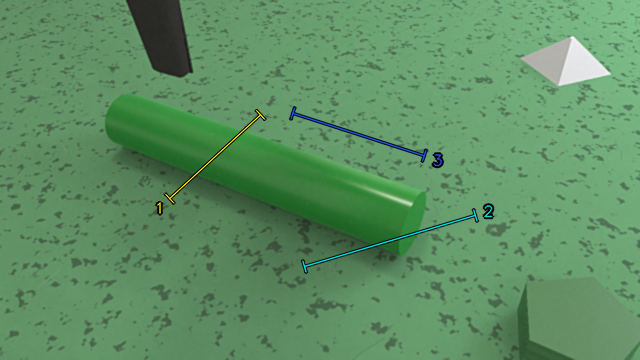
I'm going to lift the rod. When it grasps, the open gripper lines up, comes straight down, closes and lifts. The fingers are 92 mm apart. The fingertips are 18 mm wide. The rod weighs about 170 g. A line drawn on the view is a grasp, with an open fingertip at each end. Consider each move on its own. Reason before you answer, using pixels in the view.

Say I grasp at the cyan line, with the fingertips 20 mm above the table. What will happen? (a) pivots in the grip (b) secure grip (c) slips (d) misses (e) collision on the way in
Open fingertips: (304, 266) and (475, 215)
Way in: clear.
The fingers overlap it by 15 mm from their tips.
They meet a corner or a slope.
That's too steep for friction to hold.
Answer: c

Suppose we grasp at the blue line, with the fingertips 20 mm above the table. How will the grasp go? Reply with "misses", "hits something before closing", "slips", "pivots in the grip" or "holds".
Open fingertips: (292, 113) and (424, 155)
Way in: clear.
Between the pads: nothing. They close 27 mm to the side of it.
Answer: misses
